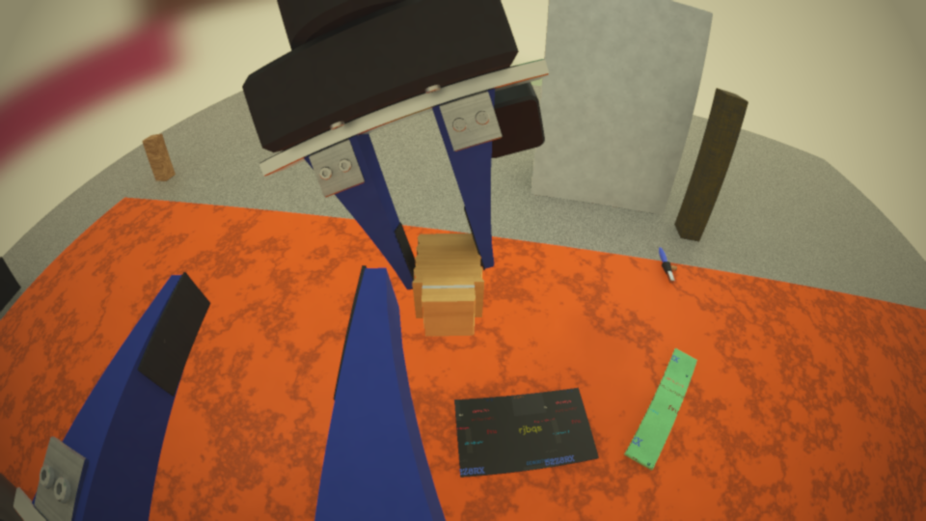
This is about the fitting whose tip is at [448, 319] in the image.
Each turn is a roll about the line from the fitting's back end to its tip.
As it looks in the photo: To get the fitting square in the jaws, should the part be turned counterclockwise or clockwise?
Counterclockwise
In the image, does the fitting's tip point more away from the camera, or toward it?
Toward
